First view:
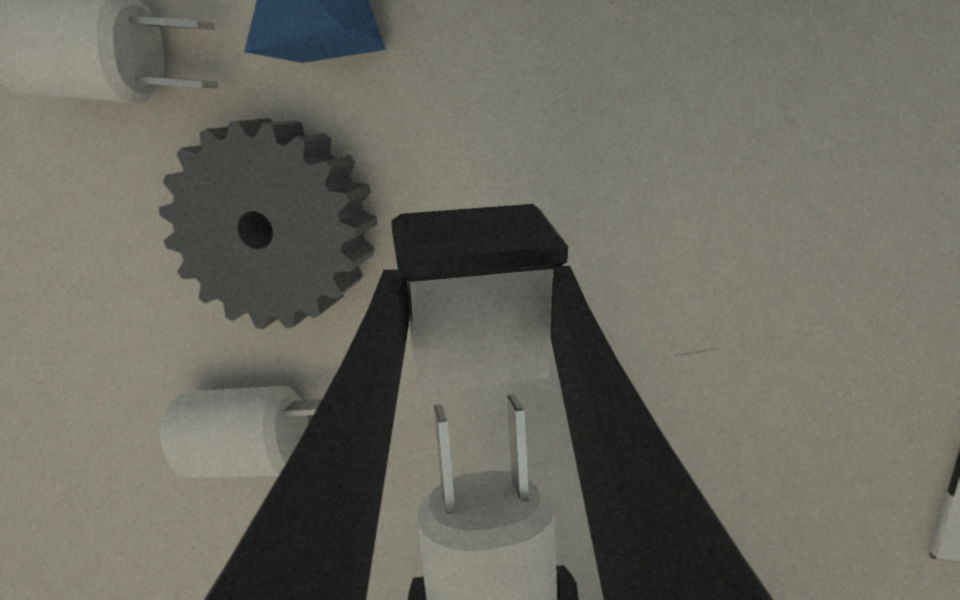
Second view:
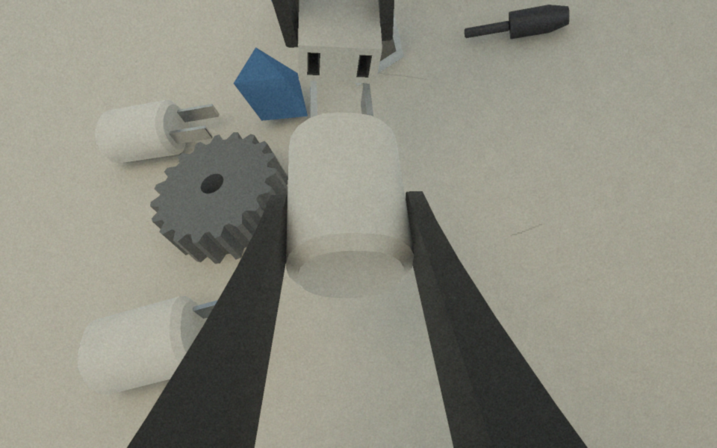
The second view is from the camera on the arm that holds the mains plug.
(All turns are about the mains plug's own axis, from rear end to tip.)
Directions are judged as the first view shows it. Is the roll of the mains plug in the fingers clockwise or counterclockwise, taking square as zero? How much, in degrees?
6 degrees counterclockwise
